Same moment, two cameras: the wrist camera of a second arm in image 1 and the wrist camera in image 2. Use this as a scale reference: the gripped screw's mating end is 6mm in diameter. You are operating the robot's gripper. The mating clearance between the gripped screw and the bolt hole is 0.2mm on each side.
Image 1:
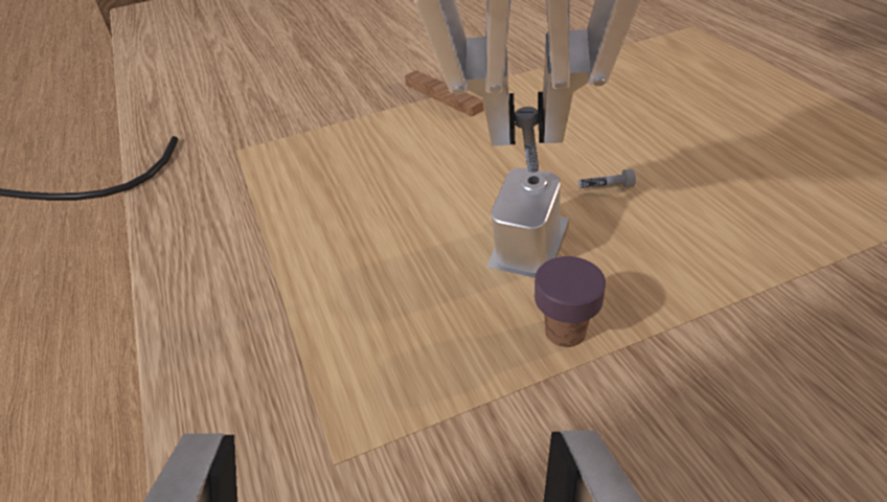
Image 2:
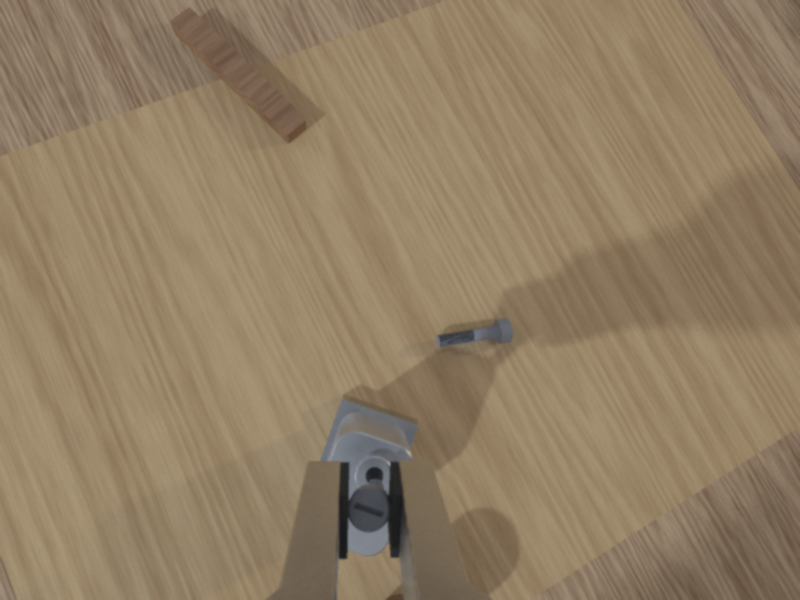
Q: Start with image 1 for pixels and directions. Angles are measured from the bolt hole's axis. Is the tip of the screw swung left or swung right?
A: It's swung right.
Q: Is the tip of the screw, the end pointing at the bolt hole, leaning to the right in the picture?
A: Yes
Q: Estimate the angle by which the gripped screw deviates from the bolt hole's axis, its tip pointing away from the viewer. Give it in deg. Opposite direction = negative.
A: -9
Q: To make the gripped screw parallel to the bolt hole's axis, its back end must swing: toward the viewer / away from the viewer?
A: Toward
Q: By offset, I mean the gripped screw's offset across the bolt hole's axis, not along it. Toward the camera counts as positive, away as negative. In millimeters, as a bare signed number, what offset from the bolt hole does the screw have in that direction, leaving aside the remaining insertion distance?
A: 1.2
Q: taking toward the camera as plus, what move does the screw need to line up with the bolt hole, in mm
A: -1.2 mm
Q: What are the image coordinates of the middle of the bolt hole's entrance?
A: (533, 180)
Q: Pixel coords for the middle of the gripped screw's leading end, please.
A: (533, 169)
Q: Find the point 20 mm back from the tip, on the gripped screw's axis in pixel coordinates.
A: (528, 136)
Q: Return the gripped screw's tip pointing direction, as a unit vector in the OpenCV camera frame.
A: [0.21, 0.73, 0.65]
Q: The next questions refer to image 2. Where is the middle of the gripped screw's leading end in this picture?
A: (375, 488)
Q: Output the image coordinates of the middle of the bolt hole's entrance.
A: (374, 476)
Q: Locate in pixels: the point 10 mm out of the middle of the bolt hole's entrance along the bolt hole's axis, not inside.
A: (375, 485)
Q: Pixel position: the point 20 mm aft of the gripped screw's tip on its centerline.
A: (371, 499)
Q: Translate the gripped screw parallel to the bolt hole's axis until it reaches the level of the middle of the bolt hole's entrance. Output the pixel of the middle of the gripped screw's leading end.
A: (374, 479)
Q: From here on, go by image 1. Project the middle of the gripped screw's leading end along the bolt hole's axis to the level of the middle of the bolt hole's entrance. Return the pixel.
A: (533, 181)
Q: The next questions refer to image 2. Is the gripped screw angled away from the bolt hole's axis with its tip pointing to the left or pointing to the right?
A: Right
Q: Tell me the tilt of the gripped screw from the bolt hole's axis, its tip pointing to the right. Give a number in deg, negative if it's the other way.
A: 3
